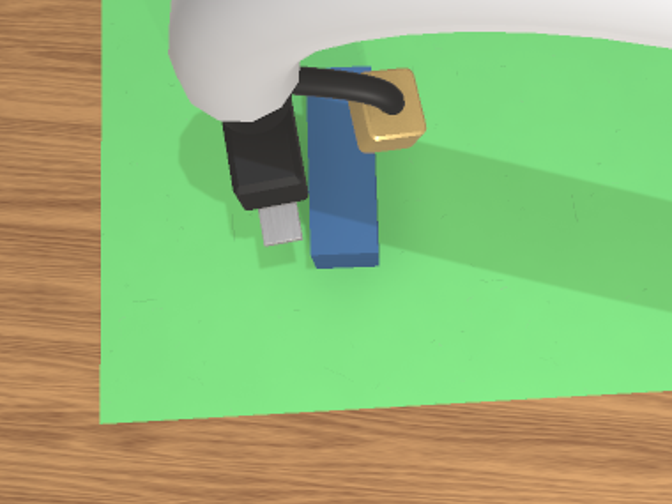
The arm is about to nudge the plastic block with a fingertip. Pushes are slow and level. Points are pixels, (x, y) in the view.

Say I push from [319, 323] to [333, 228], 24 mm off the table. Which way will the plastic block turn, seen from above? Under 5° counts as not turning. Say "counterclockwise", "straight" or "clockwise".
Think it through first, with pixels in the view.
In the view, it goes mostly up.
The center of mass is at [343, 168].
The push's line passes through the center of mass.
Pushing up, through the center of mass, slides it with almost no turn.
Answer: straight
